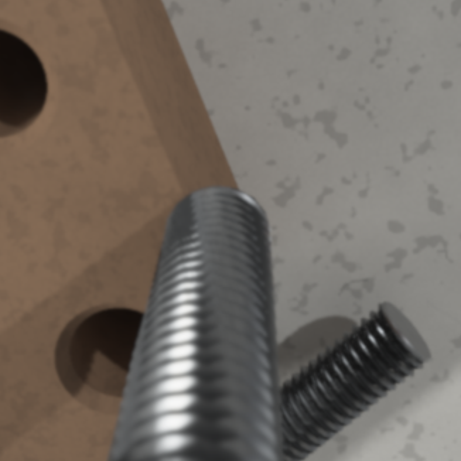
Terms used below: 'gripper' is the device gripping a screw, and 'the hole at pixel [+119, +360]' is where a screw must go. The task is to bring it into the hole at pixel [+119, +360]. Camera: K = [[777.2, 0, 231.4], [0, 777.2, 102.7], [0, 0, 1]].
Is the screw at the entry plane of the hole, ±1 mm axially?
yes

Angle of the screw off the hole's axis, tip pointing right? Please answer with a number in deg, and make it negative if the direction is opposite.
1

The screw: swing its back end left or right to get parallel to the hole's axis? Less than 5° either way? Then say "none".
none
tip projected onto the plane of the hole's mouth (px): (218, 231)
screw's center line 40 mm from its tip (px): (201, 409)
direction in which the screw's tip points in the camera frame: [0.03, -0.28, 0.96]
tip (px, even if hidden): (218, 232)
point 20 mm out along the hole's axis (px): (98, 451)

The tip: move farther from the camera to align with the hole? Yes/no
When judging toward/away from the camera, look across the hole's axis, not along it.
yes
